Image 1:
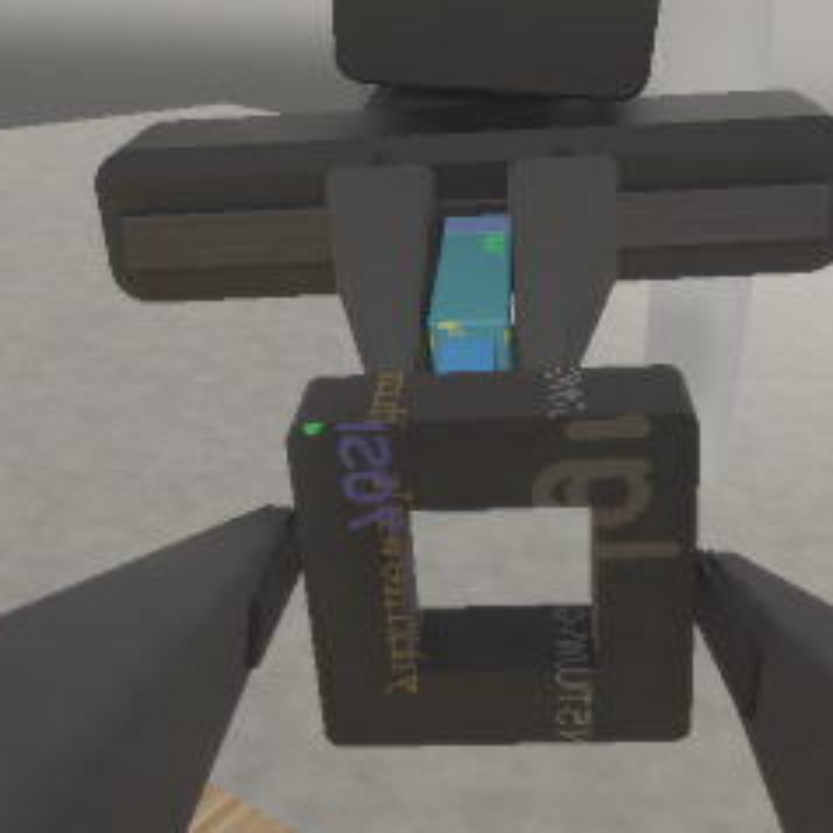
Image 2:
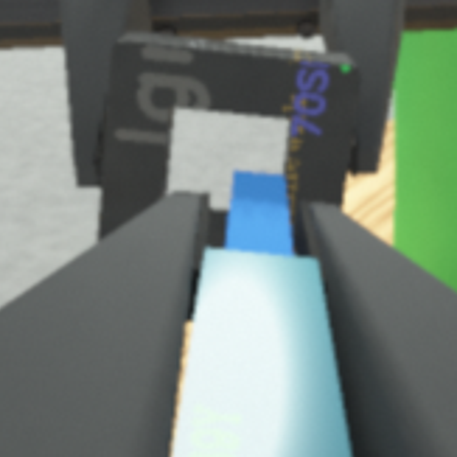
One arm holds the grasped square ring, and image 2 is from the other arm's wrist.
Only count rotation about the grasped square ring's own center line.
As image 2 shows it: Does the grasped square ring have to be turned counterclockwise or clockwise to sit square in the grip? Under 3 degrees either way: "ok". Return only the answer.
counterclockwise

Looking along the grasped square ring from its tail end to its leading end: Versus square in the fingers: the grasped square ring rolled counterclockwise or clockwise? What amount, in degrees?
9 degrees counterclockwise

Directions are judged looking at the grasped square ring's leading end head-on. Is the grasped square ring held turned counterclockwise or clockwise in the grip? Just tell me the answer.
clockwise

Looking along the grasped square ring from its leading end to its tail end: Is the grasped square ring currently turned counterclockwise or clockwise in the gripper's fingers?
clockwise
